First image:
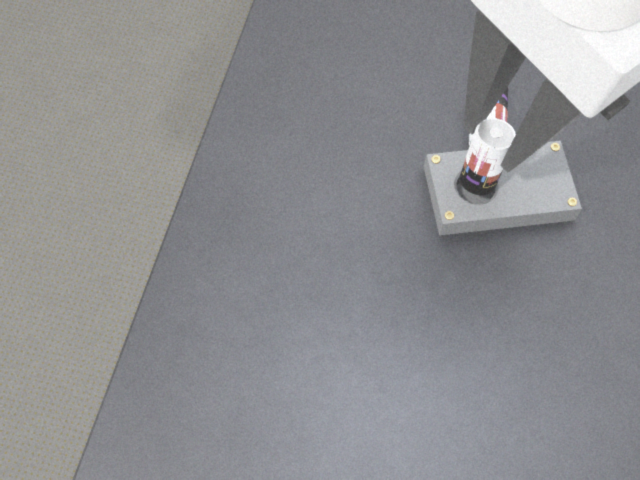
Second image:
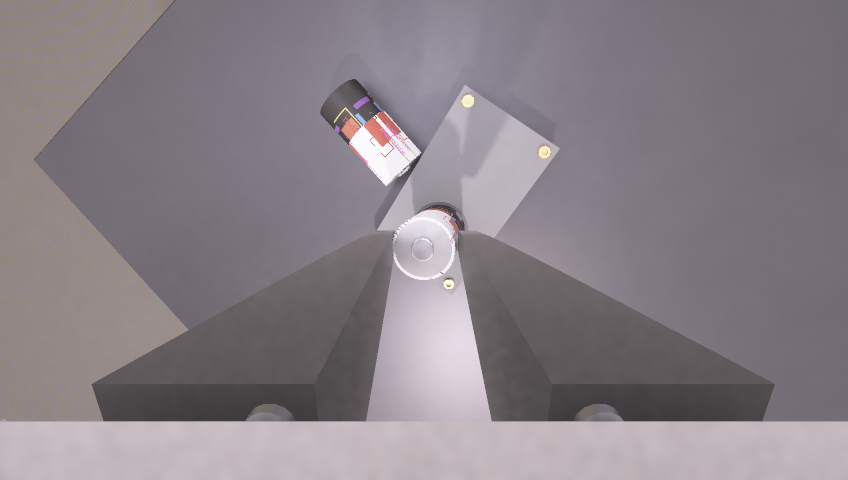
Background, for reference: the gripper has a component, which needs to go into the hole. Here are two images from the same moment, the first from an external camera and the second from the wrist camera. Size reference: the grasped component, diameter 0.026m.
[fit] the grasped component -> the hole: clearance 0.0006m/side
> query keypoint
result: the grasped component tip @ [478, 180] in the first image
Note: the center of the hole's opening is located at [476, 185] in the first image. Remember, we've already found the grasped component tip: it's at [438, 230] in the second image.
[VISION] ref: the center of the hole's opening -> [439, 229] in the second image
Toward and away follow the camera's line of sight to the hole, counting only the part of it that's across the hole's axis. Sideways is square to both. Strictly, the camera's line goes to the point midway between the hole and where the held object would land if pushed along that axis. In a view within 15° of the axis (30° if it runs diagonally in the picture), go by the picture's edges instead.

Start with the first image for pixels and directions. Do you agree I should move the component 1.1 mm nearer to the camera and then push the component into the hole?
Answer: Not yet. Swing the component's back end 7 deg nearer to the camera, pivoting on its tip. Then make that move, and slide it straight in.
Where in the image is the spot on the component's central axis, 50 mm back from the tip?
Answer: [496, 133]
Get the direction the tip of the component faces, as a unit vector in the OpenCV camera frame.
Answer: [-0.09, 0.56, 0.83]
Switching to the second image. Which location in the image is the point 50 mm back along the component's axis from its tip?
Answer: [422, 249]
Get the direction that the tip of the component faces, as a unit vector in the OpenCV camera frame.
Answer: [0.16, -0.18, 0.97]
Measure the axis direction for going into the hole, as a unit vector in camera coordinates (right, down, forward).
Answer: [0.12, -0.29, 0.95]
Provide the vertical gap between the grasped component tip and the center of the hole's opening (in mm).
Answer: 4.6 mm
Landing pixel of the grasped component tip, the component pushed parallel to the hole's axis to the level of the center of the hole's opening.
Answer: [438, 227]
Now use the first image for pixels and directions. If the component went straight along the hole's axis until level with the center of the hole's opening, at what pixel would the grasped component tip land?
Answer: [476, 184]
